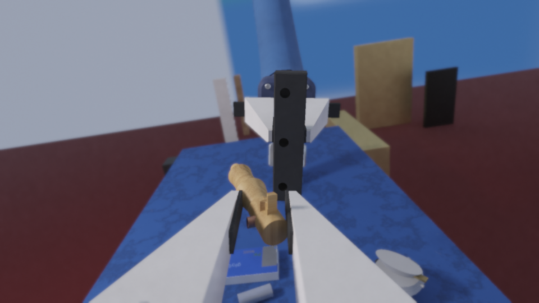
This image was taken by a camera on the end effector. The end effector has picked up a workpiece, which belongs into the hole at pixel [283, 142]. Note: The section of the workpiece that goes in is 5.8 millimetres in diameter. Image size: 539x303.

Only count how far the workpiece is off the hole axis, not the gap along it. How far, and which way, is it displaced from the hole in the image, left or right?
22.2 mm left

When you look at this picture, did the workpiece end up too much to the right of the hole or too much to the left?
left

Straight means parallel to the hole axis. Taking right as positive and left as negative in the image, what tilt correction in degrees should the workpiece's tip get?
24.8°

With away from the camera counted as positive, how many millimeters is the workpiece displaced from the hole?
15.7 mm

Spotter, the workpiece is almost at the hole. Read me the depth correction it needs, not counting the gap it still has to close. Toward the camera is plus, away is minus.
+15.7 mm

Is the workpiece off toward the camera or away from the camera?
away from the camera
